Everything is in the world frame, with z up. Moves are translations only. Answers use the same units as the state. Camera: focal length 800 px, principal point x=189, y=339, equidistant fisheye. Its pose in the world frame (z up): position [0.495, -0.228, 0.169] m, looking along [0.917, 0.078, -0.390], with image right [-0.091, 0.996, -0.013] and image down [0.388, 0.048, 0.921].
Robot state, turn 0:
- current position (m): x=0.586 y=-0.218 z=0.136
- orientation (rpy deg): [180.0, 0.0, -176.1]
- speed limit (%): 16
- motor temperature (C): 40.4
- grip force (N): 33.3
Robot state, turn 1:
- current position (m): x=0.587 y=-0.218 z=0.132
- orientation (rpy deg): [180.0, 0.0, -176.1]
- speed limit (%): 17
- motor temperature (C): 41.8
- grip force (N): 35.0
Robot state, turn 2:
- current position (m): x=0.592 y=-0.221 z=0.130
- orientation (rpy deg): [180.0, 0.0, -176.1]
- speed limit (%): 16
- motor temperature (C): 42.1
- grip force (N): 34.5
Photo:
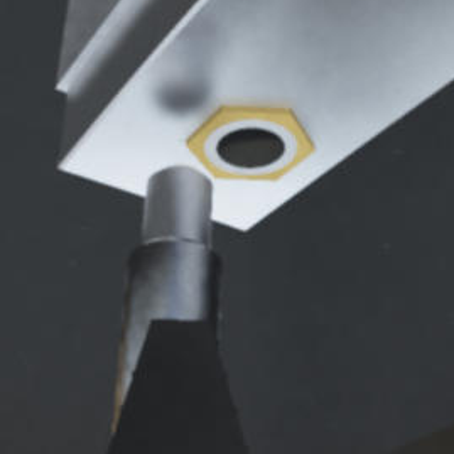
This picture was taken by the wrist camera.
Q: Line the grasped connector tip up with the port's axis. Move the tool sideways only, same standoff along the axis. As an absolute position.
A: x=0.592 y=-0.211 z=0.130
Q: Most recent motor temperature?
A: 42.1 C
